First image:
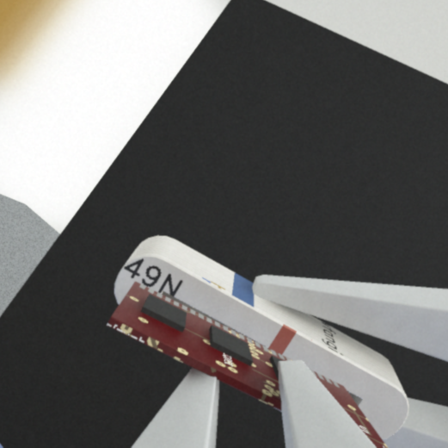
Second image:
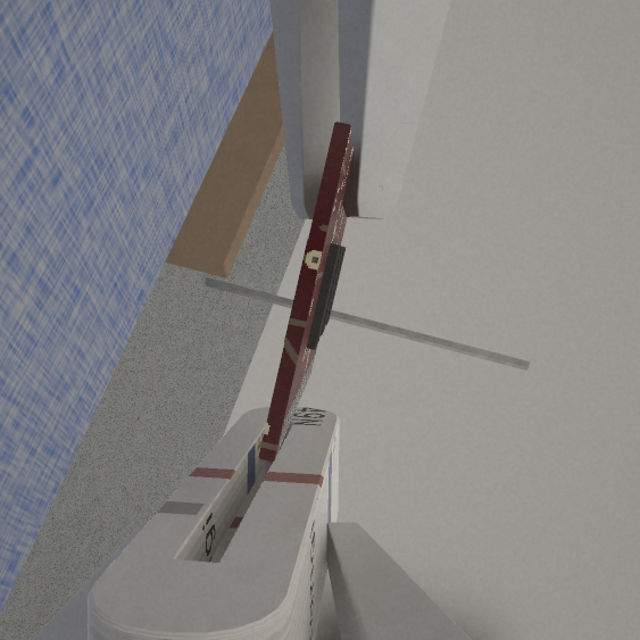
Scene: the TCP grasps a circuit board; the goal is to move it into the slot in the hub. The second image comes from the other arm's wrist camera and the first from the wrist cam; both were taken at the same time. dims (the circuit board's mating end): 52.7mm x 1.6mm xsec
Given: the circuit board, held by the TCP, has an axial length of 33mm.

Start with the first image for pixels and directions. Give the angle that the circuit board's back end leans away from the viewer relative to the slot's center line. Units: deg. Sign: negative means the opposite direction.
-11

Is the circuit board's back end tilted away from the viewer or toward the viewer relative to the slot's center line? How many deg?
Toward, 11°

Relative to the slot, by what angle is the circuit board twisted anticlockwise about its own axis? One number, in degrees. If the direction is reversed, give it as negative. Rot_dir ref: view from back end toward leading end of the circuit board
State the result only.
2

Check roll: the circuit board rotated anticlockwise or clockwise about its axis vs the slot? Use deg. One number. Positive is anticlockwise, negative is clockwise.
2

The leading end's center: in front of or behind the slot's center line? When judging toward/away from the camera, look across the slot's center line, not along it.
In front

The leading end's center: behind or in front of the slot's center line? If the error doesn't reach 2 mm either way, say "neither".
In front

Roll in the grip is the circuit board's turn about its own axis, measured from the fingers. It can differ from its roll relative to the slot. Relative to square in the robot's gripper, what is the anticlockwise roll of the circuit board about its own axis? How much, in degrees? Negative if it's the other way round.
-30

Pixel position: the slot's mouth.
(261, 353)

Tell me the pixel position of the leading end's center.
(240, 337)

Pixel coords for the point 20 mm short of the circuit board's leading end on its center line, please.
(248, 367)

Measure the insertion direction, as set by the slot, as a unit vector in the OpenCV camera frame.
[-0.03, -0.21, 0.98]

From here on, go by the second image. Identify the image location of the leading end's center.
(291, 405)

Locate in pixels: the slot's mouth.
(252, 469)

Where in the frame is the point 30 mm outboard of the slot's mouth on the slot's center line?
(254, 226)

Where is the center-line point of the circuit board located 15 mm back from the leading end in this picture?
(316, 296)

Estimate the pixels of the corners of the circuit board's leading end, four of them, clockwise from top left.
(301, 372), (310, 375), (274, 461), (259, 457)

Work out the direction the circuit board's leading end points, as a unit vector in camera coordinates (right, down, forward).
[-0.22, 0.97, 0.11]

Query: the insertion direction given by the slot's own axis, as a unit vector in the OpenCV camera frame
[-0.01, 1.00, 0.08]

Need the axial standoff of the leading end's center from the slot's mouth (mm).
6.6 mm

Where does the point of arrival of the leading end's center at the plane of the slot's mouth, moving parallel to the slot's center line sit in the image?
(290, 454)

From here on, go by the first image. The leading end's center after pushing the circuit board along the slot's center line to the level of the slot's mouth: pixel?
(241, 325)

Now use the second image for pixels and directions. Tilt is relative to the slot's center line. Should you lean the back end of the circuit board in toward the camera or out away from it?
away

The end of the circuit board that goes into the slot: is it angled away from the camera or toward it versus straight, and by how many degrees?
Away from the camera, 2°
